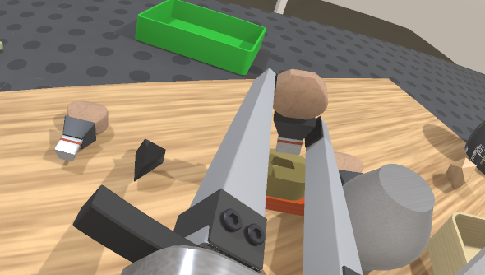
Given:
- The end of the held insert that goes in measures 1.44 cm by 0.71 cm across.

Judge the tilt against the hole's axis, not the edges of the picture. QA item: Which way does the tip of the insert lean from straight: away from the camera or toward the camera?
The tip leans 8° away from the camera.
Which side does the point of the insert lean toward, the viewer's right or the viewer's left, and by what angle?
The viewer's right, 9°
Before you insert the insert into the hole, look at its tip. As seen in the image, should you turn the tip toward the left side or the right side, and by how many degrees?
The left side, 9 degrees
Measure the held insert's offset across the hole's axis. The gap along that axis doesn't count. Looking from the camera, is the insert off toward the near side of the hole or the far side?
Far side
